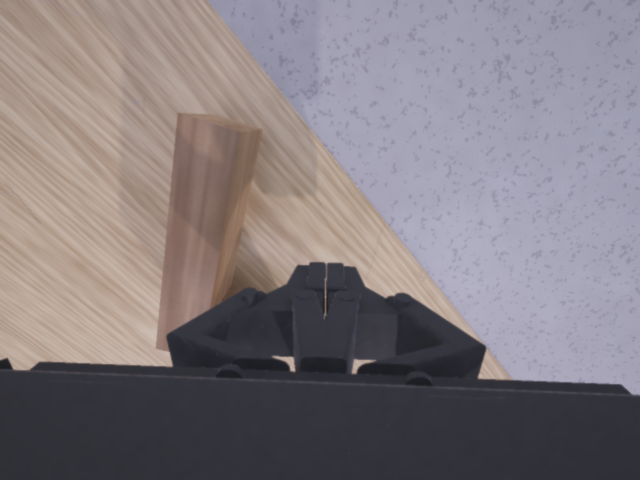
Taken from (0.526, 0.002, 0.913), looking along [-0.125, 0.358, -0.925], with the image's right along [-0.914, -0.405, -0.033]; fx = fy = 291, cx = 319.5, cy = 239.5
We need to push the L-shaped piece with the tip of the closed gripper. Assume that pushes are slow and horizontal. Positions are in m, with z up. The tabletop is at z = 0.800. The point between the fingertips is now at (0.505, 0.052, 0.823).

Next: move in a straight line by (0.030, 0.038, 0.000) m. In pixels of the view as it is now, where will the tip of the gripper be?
(215, 334)

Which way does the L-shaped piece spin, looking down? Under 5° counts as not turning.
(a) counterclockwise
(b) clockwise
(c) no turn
b

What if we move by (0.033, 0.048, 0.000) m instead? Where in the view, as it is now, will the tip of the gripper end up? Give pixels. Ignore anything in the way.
(200, 348)

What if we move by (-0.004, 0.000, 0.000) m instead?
(336, 289)

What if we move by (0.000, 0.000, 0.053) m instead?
(321, 432)

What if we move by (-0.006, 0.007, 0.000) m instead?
(333, 306)

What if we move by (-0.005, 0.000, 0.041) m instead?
(344, 386)

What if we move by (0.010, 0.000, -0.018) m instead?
(304, 253)
